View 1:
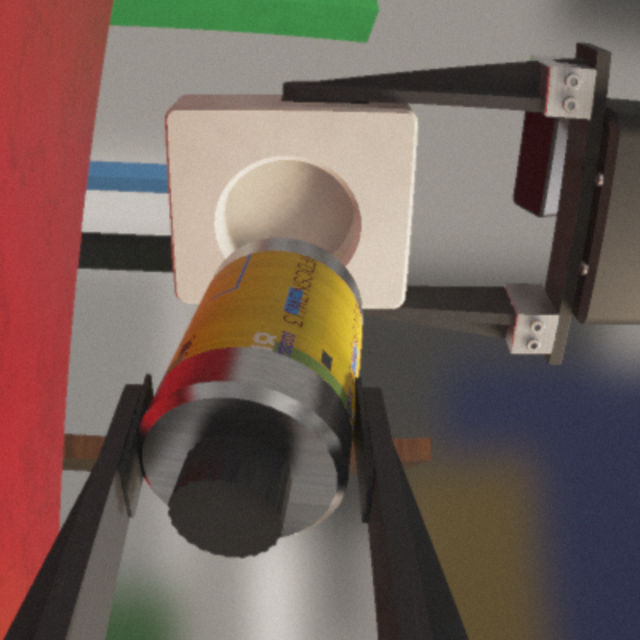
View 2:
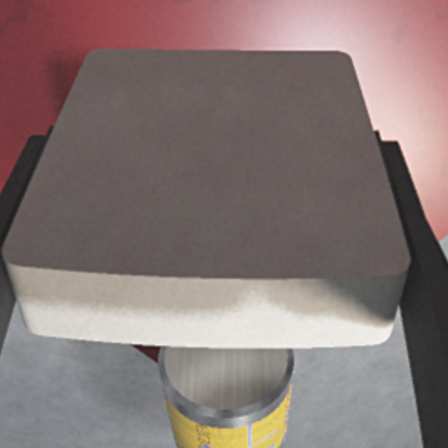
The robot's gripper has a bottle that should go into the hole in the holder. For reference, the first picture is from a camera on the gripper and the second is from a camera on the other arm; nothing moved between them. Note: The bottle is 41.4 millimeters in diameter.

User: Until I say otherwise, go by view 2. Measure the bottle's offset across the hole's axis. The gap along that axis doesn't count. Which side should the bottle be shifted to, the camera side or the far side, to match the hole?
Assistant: The far side, 2 mm.
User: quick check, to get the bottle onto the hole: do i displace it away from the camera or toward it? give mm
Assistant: away from the camera, 2 mm
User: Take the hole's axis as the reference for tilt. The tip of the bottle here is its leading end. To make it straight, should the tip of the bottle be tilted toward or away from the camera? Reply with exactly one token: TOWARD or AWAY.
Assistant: AWAY
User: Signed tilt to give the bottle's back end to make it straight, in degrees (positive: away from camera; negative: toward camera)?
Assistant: -5°
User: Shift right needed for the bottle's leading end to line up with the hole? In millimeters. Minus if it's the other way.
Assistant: +2
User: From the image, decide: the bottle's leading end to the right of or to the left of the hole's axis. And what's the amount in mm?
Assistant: 2 mm left
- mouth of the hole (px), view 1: (287, 226)
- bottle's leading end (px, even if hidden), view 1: (285, 305)
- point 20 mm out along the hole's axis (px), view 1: (285, 250)
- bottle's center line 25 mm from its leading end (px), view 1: (271, 357)
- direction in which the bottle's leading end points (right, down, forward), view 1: [0.17, -0.39, 0.91]
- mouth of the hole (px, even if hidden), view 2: (234, 208)
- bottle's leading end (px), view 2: (225, 356)
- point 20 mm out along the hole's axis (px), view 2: (233, 264)
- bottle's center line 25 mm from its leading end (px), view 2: (227, 391)
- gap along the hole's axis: 60 mm
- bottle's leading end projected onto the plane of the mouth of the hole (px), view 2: (225, 212)
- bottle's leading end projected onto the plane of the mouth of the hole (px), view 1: (292, 221)
